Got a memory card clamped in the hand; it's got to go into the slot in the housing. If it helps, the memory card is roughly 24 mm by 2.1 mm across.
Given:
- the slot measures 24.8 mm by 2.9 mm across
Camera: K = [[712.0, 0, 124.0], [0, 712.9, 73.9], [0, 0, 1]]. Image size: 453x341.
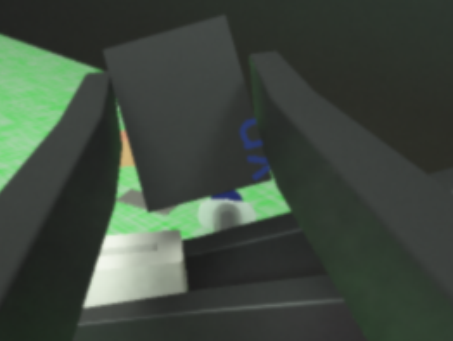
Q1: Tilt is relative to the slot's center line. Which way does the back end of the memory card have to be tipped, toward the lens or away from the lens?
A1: Toward the lens

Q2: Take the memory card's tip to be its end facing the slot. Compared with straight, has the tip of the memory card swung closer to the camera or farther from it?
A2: closer

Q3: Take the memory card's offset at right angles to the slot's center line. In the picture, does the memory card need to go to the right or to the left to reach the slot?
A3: It needs to go to the left.

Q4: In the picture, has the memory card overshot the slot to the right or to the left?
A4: It has overshot to the right.

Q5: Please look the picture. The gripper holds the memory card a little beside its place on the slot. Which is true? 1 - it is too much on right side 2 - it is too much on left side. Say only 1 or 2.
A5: 1

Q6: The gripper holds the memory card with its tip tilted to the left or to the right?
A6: The tip is tilted to the right.

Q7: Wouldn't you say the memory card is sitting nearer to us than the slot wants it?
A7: Yes

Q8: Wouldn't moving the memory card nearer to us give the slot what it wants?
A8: No

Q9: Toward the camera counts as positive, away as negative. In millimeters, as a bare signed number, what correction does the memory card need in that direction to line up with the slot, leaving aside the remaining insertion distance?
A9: -6.3
